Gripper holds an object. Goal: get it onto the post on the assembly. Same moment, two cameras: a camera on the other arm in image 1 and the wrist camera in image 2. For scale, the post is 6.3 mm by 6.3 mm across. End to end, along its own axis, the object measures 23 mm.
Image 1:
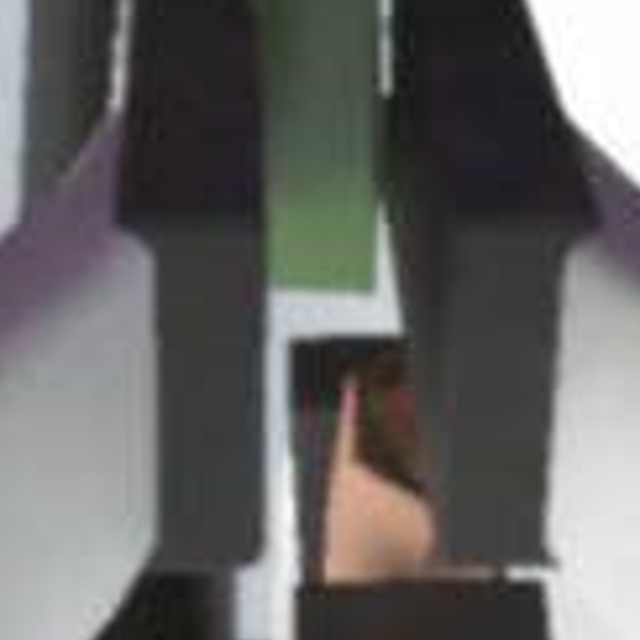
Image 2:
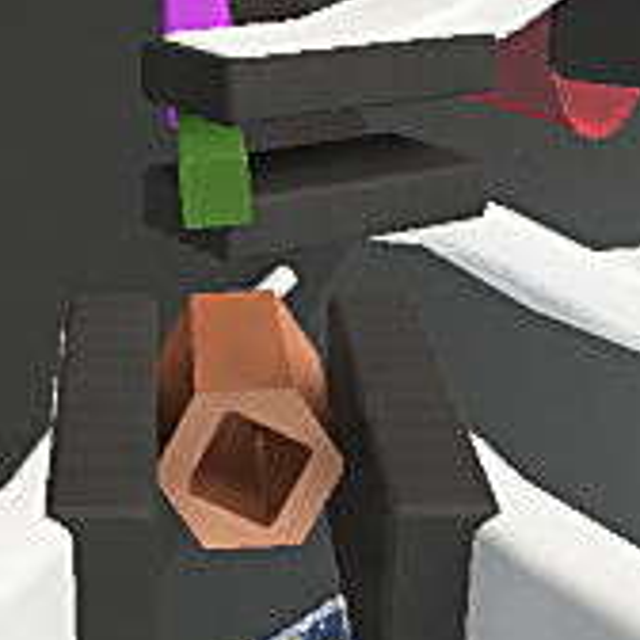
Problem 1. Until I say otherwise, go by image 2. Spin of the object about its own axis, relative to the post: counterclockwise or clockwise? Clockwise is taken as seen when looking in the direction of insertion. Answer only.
Clockwise

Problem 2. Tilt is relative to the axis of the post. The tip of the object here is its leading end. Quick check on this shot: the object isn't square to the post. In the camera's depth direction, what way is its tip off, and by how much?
Away from the camera, 5°

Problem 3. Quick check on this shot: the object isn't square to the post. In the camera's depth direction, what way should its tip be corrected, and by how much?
Toward the camera, 5°

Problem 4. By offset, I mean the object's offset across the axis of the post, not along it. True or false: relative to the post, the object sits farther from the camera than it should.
True

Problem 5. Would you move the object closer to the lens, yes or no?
Yes
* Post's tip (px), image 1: [326, 246]
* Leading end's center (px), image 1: [436, 422]
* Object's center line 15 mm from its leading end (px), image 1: [414, 514]
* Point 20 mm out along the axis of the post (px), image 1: [330, 400]
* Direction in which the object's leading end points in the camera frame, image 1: [0.02, -0.60, -0.80]
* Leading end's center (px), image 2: [235, 358]
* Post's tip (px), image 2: [215, 193]
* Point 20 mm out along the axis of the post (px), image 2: [224, 269]
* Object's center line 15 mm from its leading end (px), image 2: [243, 425]
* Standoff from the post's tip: 22 mm
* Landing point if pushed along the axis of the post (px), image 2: [224, 264]
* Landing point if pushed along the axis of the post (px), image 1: [445, 255]

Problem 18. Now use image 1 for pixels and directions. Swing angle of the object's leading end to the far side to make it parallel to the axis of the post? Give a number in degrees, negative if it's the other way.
0
